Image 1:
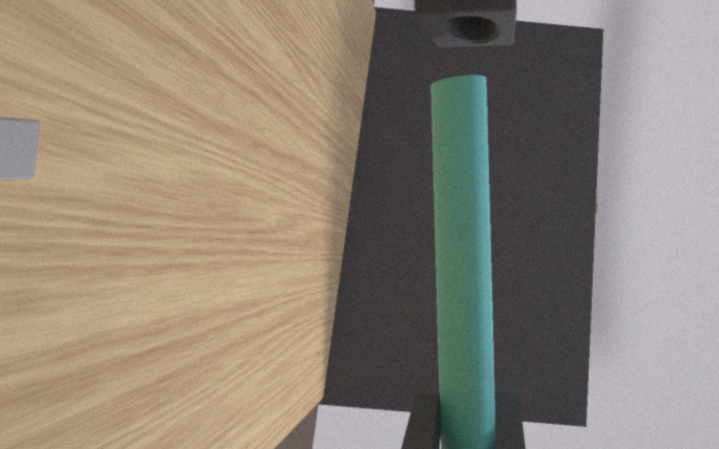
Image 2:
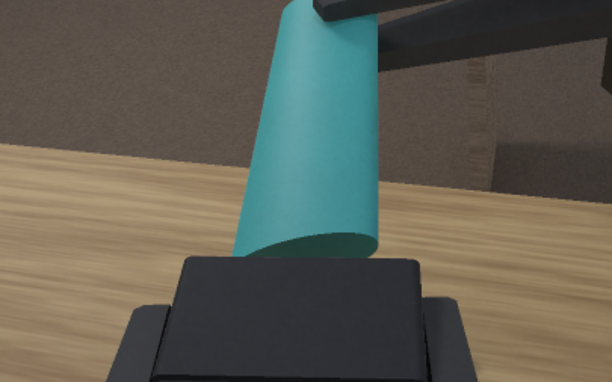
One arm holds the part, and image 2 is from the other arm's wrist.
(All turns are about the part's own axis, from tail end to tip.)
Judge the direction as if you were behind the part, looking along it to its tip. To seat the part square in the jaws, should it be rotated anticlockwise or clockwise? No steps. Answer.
Anticlockwise

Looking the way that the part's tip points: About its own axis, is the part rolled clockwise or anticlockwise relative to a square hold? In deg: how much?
Clockwise, 18.6°

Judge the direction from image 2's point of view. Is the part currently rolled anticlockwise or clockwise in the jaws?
Anticlockwise

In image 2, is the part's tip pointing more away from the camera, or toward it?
Toward

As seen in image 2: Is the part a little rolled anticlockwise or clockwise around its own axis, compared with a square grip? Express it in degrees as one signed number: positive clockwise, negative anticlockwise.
-18.6
